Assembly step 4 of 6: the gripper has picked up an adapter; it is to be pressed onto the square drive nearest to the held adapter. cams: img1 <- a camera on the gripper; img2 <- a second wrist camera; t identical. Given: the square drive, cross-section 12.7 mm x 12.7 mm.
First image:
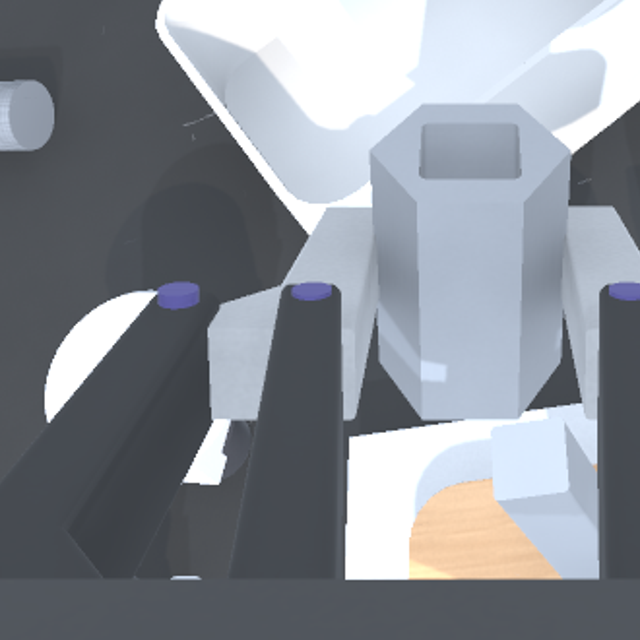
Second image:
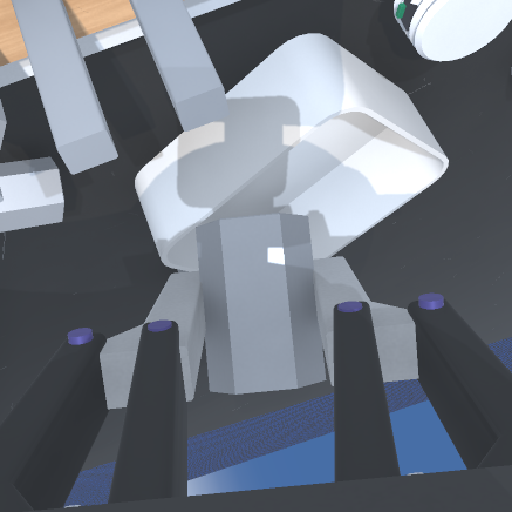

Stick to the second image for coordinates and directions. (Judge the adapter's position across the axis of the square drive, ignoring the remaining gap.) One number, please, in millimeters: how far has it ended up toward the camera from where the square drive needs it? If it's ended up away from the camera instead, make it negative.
-2.3 mm
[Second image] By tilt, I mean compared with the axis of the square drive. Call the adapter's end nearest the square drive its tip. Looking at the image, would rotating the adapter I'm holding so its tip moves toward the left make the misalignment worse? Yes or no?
No
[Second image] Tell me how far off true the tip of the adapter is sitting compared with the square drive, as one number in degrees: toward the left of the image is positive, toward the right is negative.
-18°
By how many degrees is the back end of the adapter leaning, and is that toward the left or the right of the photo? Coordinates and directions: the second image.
18°, toward the left.
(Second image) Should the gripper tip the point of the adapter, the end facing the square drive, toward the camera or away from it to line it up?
Away from it
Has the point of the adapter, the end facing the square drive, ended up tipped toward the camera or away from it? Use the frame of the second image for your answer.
Toward the camera
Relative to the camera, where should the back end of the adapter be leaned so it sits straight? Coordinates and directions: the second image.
Toward the camera
